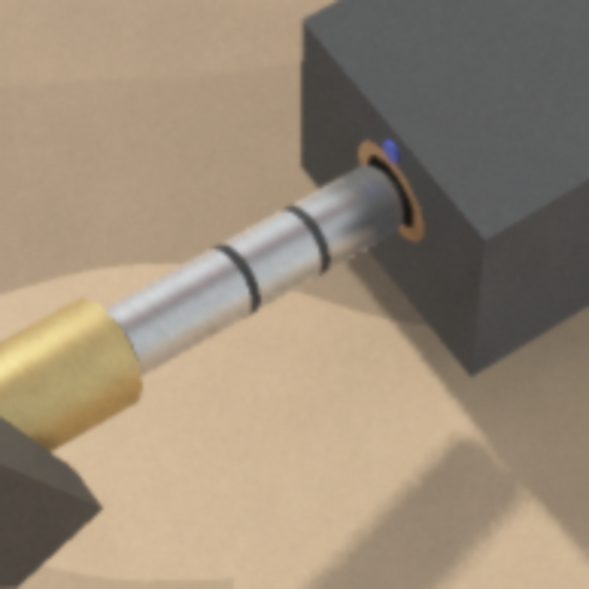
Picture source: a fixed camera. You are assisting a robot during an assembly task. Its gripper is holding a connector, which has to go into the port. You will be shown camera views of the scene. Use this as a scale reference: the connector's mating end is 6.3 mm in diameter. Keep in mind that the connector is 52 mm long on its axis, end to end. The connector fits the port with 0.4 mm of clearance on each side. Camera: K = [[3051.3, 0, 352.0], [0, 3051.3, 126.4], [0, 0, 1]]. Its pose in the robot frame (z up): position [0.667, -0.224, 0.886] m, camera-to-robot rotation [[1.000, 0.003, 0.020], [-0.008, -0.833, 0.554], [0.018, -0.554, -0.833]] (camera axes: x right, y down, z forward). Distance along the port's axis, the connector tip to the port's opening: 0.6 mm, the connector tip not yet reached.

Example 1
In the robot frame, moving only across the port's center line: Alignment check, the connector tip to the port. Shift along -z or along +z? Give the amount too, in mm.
0 mm
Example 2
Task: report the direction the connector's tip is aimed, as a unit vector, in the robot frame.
[0.77, 0.62, -0.18]
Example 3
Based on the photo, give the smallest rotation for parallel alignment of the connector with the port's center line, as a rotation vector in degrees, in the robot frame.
[6, -9, -5]
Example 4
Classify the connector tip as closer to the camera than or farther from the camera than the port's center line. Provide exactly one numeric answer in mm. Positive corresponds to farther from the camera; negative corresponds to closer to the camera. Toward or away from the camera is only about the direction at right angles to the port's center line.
0
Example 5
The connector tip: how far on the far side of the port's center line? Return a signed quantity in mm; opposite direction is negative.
0
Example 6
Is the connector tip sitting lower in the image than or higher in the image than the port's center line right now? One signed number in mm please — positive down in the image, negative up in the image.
0
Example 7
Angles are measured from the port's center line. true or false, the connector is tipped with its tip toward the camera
false
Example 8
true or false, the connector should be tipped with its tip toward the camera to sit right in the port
true
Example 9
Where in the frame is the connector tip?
(386, 194)
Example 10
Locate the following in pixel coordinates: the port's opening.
(391, 191)
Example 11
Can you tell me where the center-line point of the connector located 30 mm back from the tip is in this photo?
(105, 352)
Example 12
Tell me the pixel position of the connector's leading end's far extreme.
(375, 201)
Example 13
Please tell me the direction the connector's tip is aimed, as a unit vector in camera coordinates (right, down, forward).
[0.76, -0.41, 0.51]
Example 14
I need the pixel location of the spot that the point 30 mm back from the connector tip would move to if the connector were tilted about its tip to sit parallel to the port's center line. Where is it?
(87, 367)
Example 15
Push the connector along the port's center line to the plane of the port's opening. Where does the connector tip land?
(392, 191)
